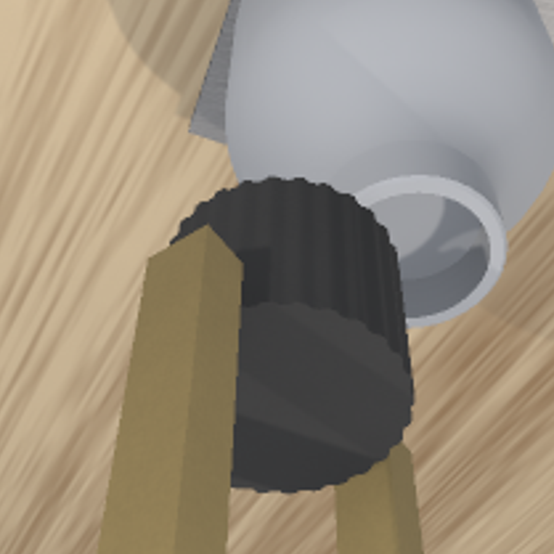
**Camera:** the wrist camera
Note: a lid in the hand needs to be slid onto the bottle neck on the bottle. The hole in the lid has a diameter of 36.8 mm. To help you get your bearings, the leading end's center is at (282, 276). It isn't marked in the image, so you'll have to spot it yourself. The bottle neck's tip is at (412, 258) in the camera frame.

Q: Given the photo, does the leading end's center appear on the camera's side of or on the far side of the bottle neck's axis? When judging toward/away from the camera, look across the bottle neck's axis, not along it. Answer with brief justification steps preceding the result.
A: Leading end at (282, 276), bottle neck at (412, 258)
Gap along the axis ≈ 11.9 mm
Pushed straight on, it lands at (283, 236)
Its miss has a component of 30.2 px towards the camera
Scale that way ≈ 4.37 px/mm
Offset = 30.2 / 4.37 = 6.9 mm
Answer: camera's side
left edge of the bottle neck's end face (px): (321, 264)
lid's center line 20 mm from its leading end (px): (280, 353)
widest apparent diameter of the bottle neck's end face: 183 px
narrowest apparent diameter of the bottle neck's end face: 145 px
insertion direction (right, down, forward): [0.00, -0.66, 0.75]
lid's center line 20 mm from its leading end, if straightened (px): (280, 353)
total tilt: 0°
